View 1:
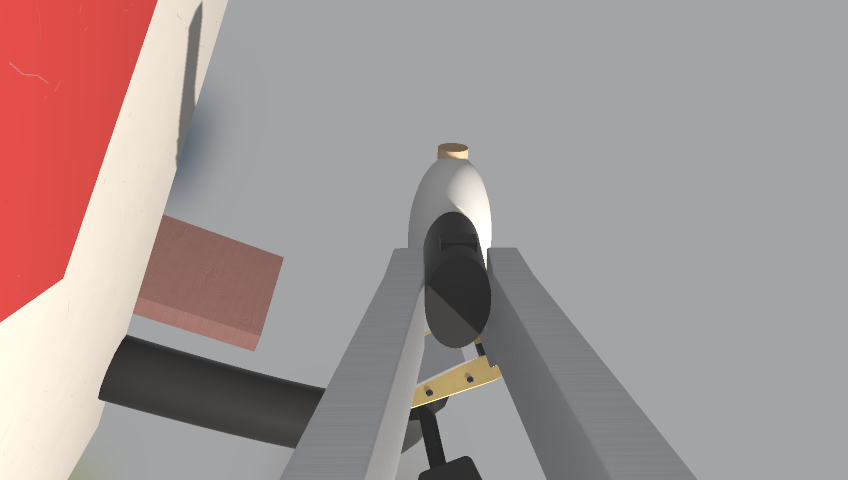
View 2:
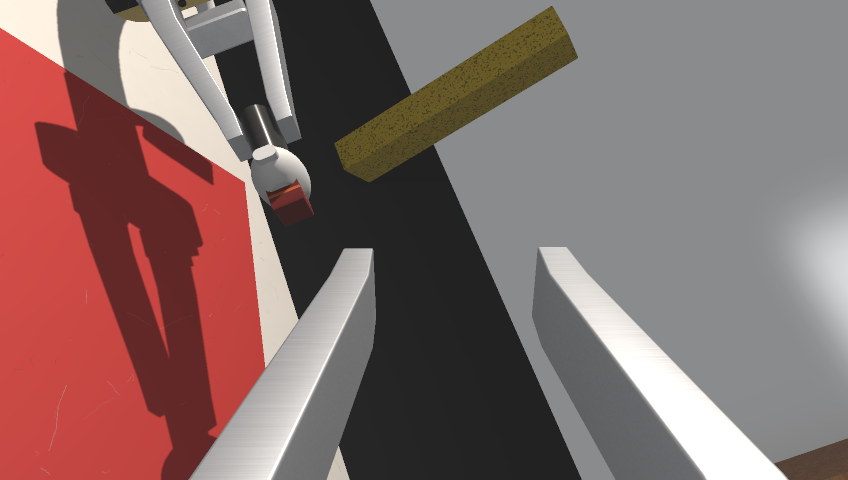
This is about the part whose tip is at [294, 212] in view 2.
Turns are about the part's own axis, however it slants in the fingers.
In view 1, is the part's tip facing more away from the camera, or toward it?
Away
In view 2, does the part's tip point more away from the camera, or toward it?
Toward
